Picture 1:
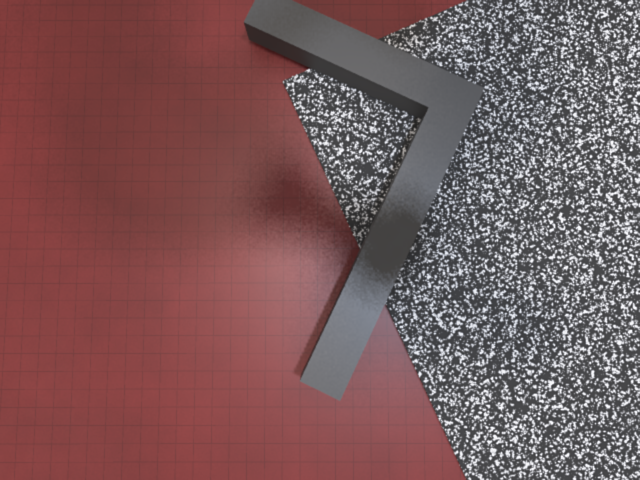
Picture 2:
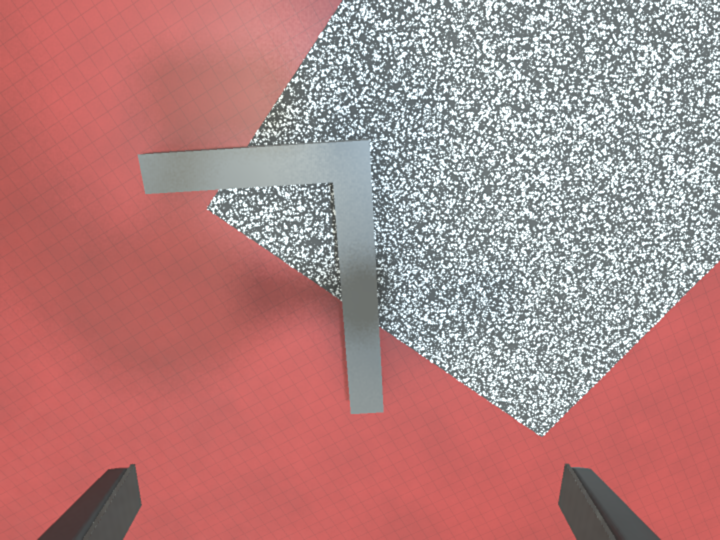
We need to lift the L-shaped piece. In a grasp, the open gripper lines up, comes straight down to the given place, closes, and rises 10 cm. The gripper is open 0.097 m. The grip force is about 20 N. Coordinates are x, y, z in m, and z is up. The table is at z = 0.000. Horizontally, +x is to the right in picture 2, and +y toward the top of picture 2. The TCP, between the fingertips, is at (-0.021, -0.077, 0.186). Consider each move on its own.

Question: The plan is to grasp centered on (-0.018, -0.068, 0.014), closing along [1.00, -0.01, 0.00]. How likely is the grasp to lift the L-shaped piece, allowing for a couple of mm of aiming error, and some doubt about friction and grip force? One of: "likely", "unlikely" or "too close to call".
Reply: too close to call

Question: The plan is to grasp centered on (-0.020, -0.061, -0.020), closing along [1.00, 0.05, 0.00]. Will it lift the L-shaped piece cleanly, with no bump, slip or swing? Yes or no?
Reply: No

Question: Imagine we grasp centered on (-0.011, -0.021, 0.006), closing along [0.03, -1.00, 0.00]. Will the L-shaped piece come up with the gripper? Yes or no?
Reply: No

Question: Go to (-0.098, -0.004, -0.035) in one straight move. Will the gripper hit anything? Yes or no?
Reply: Yes

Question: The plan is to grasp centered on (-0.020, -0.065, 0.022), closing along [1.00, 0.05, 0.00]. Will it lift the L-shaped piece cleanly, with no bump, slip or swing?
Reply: No

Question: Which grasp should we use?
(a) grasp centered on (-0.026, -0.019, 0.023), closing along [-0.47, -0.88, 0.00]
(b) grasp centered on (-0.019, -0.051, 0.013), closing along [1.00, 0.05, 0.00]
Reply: (b)

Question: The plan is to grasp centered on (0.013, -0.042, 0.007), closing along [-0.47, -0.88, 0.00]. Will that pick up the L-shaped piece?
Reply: No.
